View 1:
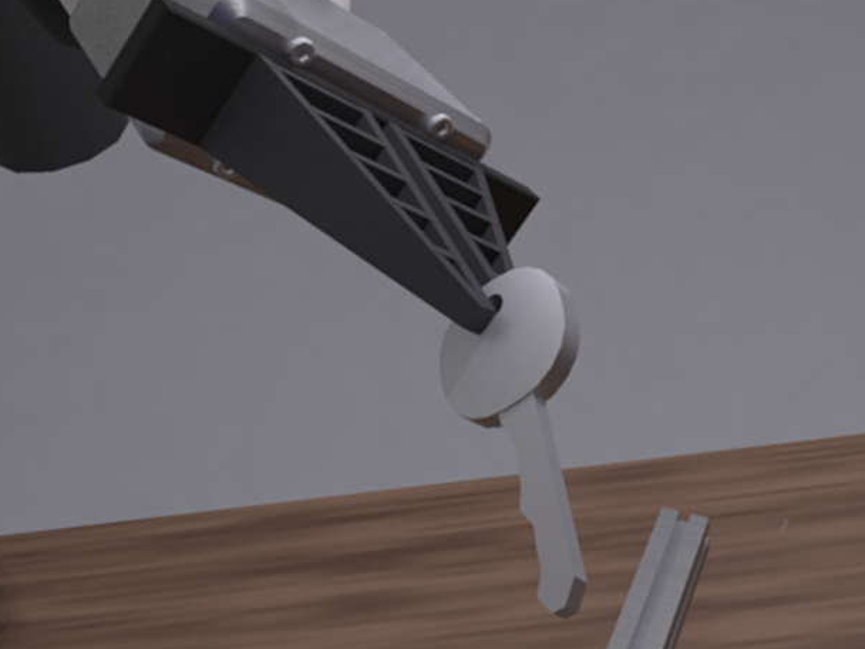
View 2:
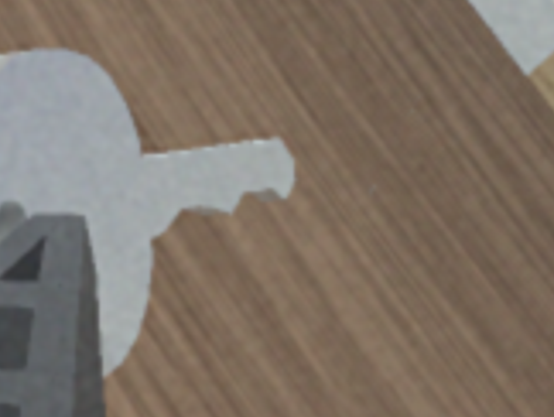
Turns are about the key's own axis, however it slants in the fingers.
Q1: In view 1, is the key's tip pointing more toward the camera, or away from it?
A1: toward
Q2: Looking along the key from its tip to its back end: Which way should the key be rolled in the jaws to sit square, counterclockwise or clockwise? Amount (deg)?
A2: 5° counterclockwise
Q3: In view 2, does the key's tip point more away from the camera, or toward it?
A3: away
